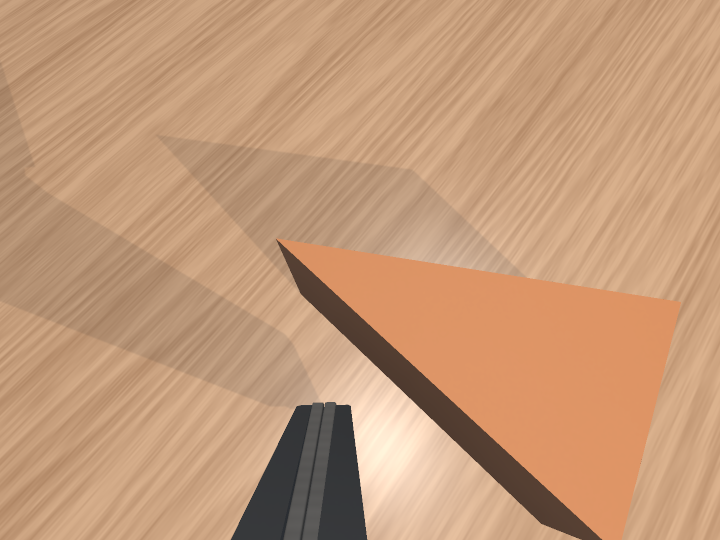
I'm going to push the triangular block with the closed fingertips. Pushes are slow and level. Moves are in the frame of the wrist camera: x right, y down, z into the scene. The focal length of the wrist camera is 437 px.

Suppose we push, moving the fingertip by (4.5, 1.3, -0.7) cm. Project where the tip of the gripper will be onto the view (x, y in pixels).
(559, 500)

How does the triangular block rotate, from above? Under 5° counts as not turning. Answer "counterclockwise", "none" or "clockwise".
counterclockwise
